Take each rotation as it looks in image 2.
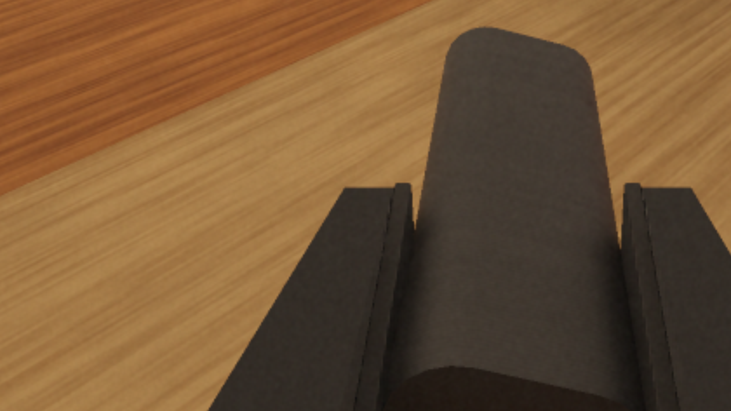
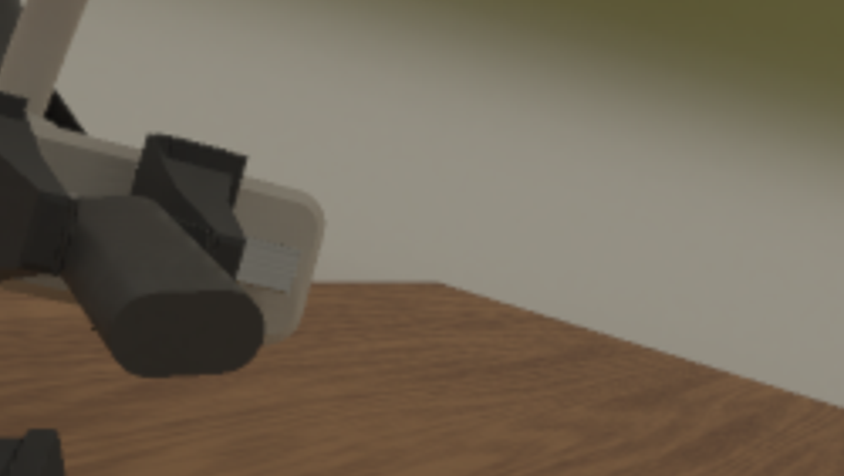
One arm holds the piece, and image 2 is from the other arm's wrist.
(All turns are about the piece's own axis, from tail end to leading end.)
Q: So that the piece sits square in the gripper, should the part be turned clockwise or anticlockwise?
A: Clockwise
